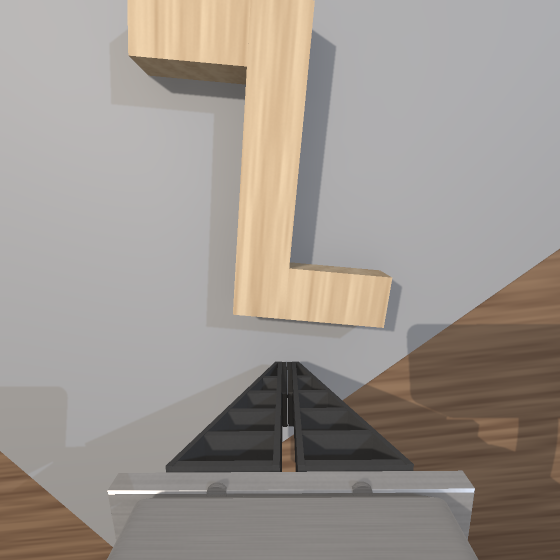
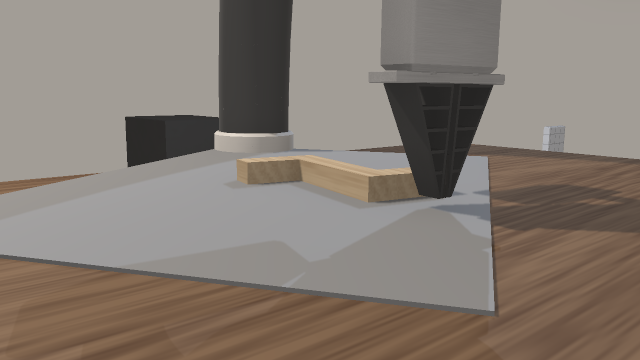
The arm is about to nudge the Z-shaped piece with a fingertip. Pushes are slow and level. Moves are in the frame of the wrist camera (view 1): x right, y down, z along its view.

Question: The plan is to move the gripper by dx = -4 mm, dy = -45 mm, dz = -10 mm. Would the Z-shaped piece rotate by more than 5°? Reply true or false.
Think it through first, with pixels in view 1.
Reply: The push goes from (287, 376) to (278, 279).
In view 1, it goes mostly up.
The center of mass is at (270, 176).
The push's line passes through the center of mass.
Pushing up, through the center of mass, slides it with almost no turn.
Answer: false
